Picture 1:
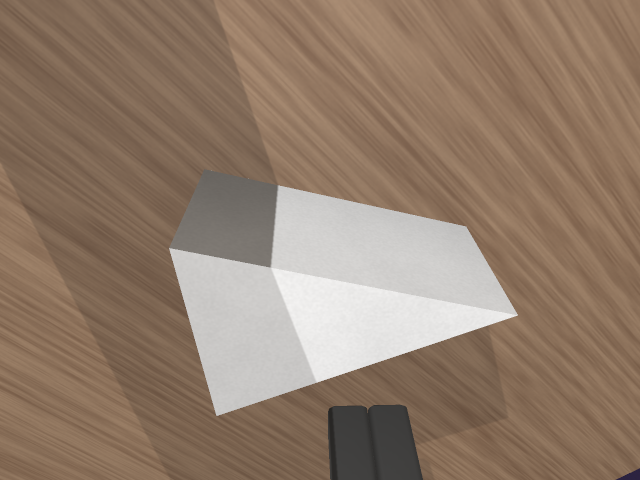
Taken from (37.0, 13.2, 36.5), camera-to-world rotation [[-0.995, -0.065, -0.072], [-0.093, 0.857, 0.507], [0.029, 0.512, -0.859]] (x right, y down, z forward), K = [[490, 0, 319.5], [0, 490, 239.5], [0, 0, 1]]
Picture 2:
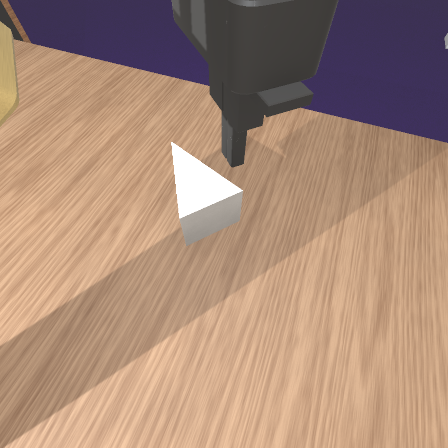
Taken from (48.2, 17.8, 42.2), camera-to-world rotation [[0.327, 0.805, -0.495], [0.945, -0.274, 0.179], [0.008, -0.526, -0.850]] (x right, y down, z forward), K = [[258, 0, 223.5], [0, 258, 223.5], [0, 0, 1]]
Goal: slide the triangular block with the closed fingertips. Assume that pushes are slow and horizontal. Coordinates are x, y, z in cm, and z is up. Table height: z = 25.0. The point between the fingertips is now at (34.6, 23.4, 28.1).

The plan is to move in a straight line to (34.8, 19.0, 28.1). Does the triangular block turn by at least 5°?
Yes
